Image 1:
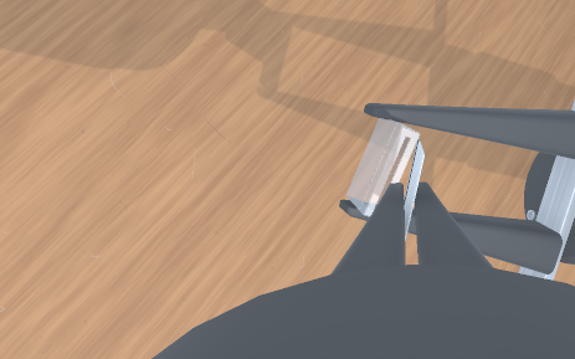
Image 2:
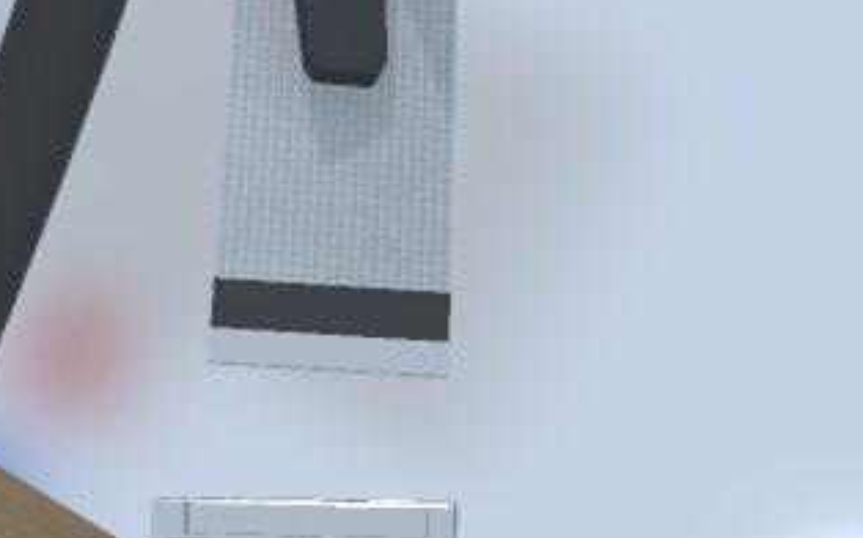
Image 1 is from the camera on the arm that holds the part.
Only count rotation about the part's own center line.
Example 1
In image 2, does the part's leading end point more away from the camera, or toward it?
Toward

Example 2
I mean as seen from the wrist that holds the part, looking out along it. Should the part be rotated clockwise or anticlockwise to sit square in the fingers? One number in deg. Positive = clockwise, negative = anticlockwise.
-15
